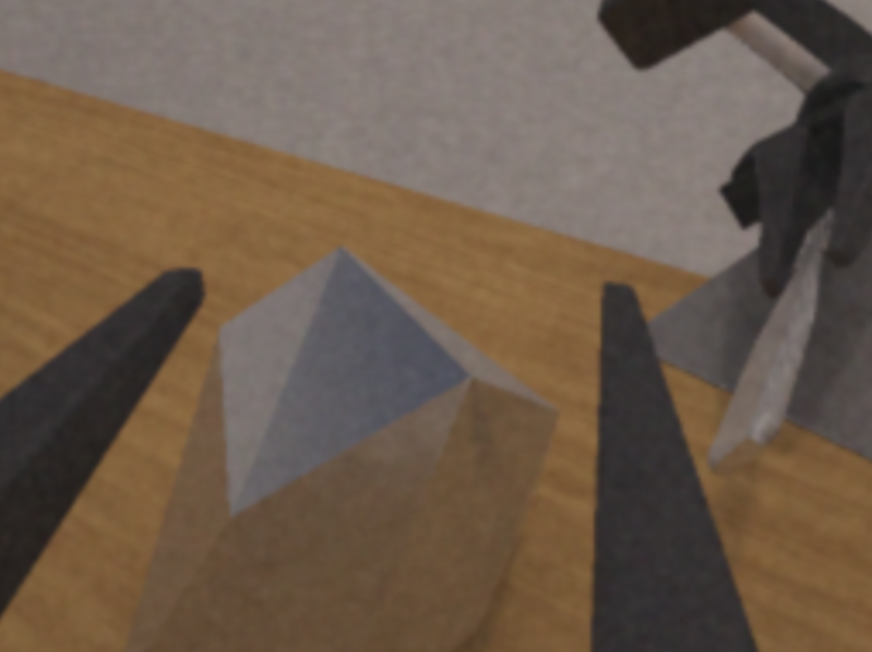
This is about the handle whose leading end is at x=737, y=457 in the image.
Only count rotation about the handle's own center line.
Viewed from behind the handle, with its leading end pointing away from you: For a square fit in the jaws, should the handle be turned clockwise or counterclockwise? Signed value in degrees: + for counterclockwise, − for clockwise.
+17
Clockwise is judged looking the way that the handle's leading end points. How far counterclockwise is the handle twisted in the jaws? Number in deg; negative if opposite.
-17
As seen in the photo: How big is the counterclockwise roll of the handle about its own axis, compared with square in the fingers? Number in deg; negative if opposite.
+17
